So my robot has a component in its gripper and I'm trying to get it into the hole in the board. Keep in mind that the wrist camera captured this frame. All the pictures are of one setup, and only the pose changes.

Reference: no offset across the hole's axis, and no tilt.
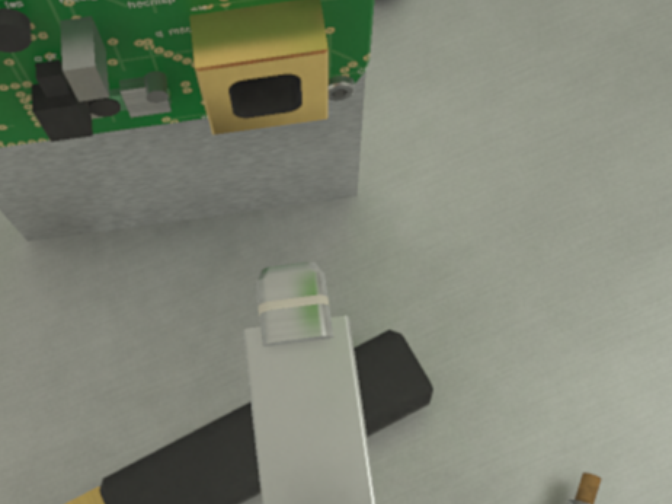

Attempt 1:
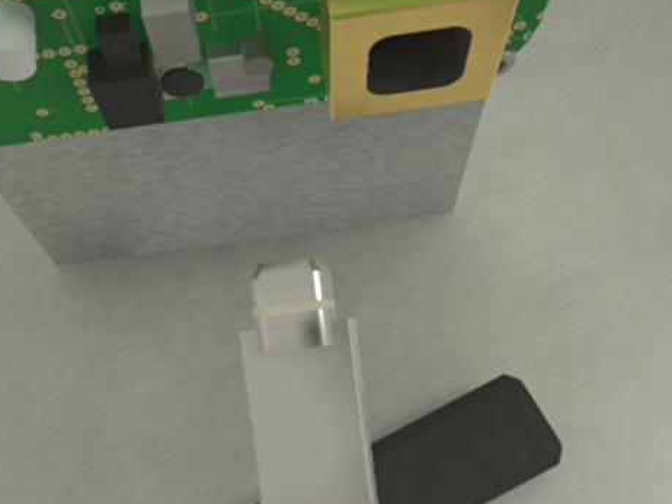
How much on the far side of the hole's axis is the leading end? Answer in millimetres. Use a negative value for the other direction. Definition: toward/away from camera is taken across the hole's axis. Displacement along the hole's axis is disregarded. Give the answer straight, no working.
20.9
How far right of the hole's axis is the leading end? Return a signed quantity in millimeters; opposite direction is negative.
-19.3
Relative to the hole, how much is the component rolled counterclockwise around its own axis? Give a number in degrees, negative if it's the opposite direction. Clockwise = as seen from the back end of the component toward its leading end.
8.8
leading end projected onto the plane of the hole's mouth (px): [277, 178]
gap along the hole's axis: 12.5 mm

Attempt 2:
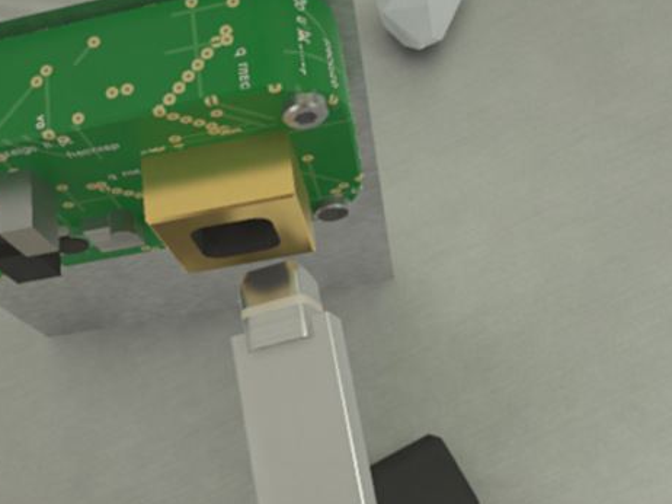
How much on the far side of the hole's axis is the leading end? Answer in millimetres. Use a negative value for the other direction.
8.5
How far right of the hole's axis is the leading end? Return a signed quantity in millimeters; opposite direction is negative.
5.0
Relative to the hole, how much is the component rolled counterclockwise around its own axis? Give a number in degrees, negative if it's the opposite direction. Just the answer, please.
11.1
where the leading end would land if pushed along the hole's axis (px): [273, 258]
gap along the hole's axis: 2.4 mm

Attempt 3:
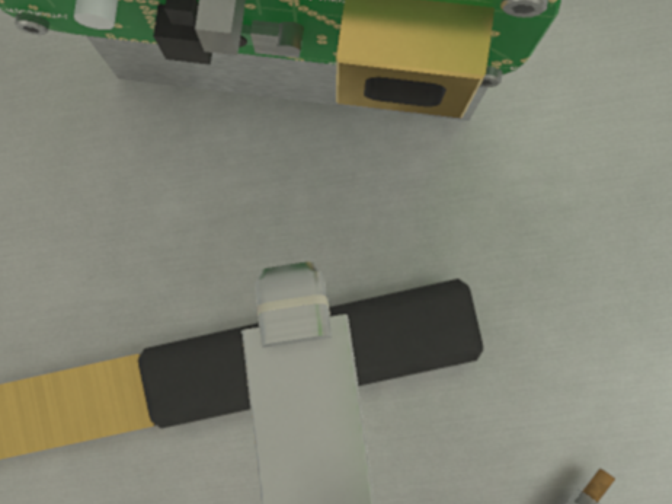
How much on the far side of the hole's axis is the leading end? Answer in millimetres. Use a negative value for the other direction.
2.9
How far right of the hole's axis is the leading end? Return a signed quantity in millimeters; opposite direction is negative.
-12.7
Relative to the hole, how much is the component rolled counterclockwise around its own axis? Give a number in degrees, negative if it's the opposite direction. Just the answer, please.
3.9
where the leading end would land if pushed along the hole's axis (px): [316, 87]
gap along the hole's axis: 28.0 mm

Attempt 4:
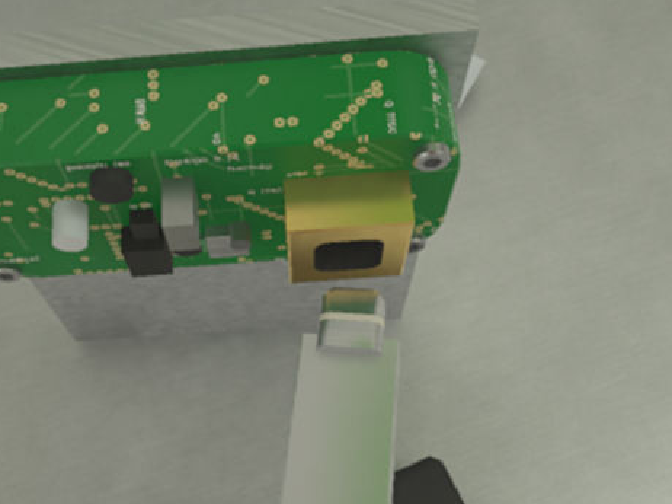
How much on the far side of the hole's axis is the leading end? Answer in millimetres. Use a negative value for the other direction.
-1.4
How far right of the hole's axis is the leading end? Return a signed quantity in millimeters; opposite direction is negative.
0.2
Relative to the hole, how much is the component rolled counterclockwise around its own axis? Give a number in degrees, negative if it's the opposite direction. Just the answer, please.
1.7
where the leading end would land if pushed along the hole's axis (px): [349, 252]
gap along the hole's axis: 9.0 mm

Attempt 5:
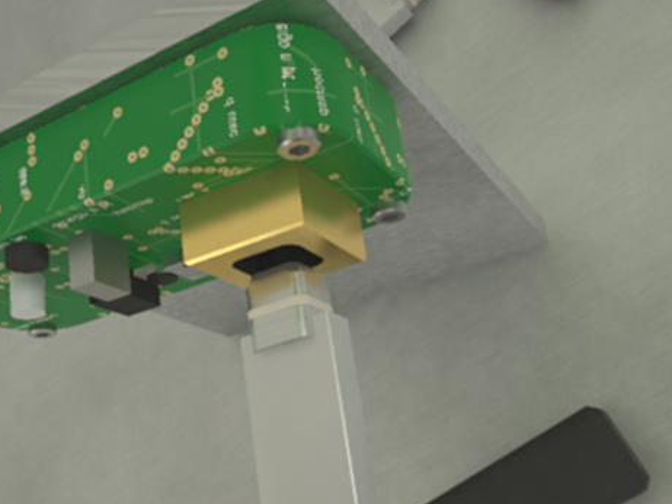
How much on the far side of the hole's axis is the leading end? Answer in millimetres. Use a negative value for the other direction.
1.5
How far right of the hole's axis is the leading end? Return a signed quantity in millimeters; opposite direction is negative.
0.8
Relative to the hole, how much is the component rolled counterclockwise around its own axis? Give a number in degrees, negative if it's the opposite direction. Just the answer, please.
1.3
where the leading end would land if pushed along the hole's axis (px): [284, 265]
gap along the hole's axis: 1.5 mm
